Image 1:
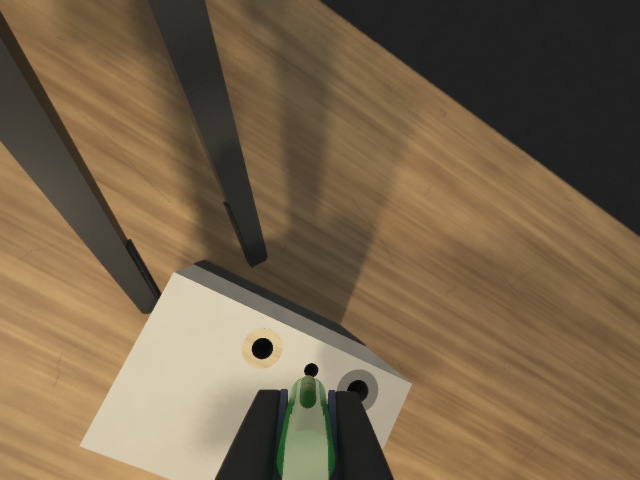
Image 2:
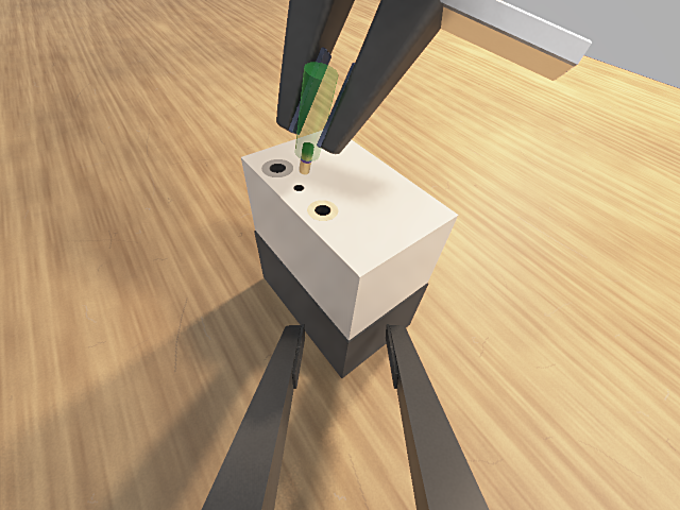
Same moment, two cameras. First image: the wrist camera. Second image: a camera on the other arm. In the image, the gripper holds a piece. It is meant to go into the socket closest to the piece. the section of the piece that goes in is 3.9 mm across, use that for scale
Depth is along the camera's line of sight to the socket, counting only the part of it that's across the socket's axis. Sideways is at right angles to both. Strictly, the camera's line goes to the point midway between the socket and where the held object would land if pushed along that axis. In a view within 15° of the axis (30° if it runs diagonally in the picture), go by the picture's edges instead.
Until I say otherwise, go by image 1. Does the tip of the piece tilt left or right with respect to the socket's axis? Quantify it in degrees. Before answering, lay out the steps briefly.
Tip at (308, 382)
30 mm back along its center line: (306, 442)
If it were straight, that would be at (337, 443)
The difference has a component of 27.5 px left
At about 5.82 px/mm, that's 27.5 / 5.82 = 4.7 mm
Its rear end leans asin(4.7 / 30) = 9° that way, so its tip points right
So: 9° right
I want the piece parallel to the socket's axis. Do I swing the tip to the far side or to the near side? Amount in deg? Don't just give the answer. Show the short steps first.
Tip at (308, 382)
30 mm back along its center line: (306, 442)
If it were straight, that would be at (337, 443)
The difference has a component of 16.2 px to the near side
At about 5.4 px/mm, that's 16.2 / 5.4 = 3.0 mm
Its rear end leans asin(3.0 / 30) = 6° that way, so its tip points to the far side
So: 6° to the near side
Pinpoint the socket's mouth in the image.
(311, 370)
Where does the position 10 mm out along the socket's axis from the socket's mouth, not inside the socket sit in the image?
(318, 383)
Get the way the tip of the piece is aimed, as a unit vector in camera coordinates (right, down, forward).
[-0.02, 0.04, 1.00]
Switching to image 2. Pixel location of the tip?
(304, 171)
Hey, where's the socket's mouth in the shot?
(298, 187)
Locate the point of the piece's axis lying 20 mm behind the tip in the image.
(312, 122)
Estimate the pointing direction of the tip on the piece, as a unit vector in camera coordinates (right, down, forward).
[-0.23, 0.57, 0.78]
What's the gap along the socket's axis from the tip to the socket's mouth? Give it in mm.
8.2 mm
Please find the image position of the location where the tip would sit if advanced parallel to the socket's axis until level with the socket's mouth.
(304, 189)
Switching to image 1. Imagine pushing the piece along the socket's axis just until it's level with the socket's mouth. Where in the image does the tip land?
(303, 372)
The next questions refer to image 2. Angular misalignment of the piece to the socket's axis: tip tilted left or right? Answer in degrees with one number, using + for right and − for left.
-9
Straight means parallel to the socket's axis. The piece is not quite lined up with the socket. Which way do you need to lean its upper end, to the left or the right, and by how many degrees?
To the left, 9°
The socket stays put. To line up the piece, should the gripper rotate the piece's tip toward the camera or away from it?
Rotate the tip 6° toward the camera.
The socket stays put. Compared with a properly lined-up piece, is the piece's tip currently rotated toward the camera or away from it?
The tip is rotated 6° away from the camera.
